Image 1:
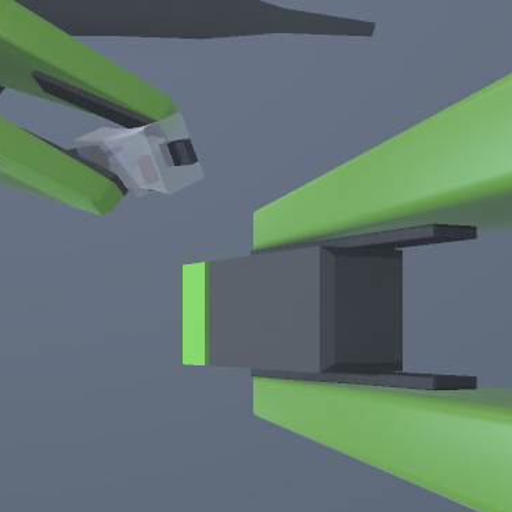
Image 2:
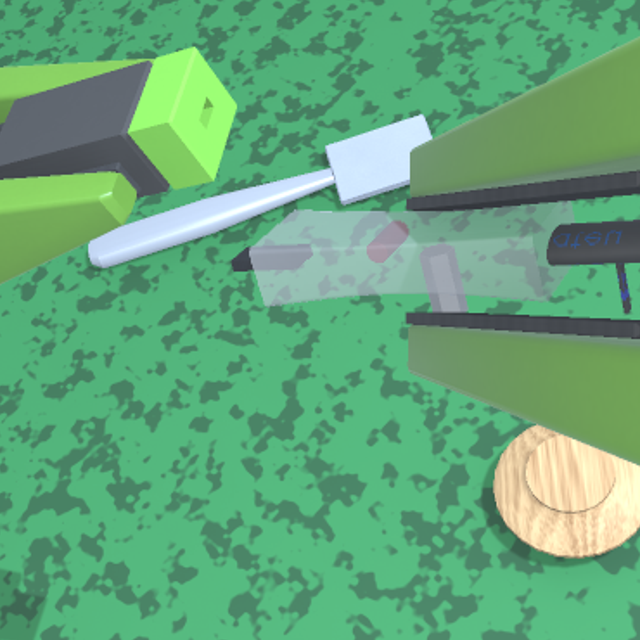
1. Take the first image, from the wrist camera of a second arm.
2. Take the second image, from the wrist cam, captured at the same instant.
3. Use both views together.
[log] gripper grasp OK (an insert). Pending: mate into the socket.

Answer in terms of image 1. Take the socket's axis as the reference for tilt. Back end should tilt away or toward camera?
toward
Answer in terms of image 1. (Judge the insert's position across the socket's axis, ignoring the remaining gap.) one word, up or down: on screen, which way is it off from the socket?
up
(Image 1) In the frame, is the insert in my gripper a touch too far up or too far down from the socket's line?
up
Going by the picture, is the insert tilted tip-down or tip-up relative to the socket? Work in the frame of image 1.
tip-down
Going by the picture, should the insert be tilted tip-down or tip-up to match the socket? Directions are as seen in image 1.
tip-up
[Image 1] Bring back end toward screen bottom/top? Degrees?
Toward screen bottom, 7°
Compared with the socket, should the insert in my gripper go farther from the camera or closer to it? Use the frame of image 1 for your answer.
It should go closer to the camera.
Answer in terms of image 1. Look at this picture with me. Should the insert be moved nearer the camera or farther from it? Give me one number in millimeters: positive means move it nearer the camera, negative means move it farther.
+7 mm
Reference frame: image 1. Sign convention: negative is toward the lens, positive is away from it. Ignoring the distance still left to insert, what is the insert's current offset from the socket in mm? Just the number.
7
